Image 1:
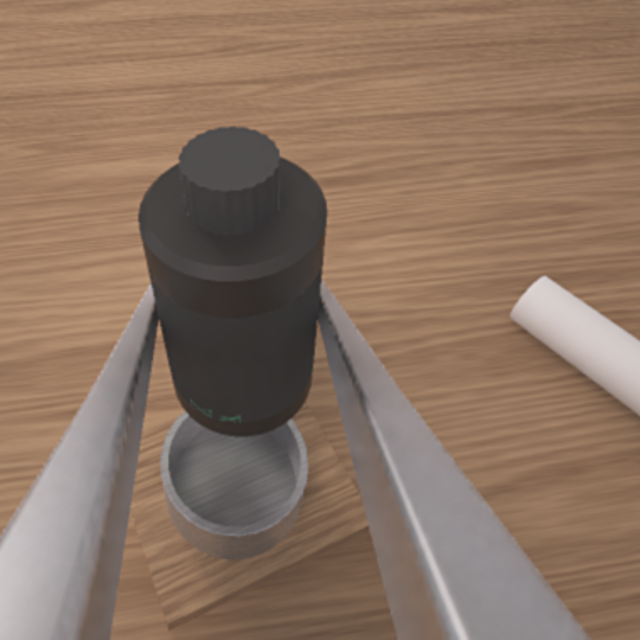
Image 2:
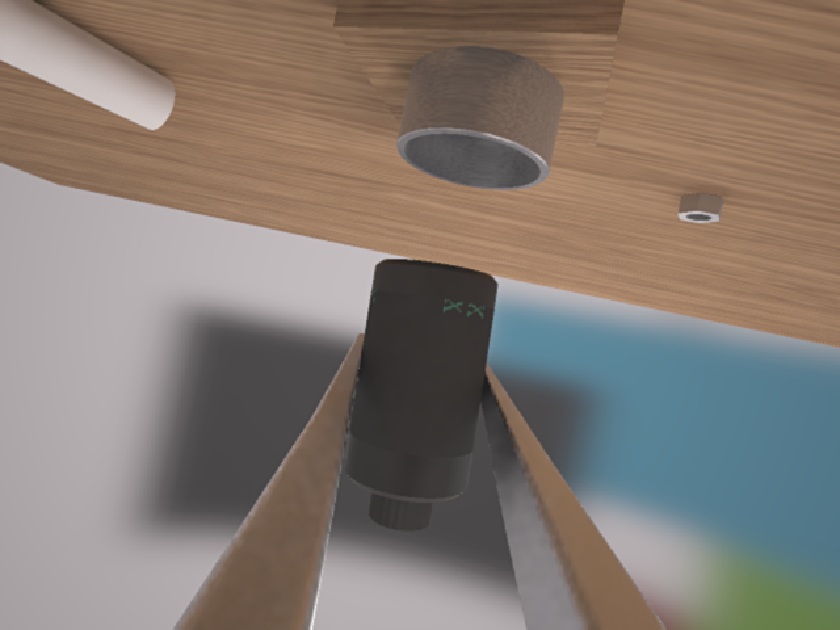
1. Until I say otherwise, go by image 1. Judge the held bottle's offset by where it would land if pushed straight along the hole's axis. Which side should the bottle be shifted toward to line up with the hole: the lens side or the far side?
the lens side
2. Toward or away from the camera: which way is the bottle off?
Away from the camera
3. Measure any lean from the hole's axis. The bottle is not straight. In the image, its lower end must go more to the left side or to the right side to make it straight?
left
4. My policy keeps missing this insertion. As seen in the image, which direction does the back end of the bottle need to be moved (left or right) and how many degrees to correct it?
Right, 3 degrees
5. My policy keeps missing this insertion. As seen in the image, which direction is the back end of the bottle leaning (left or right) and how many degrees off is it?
Left, 3 degrees
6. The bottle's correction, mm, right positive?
-1.6 mm
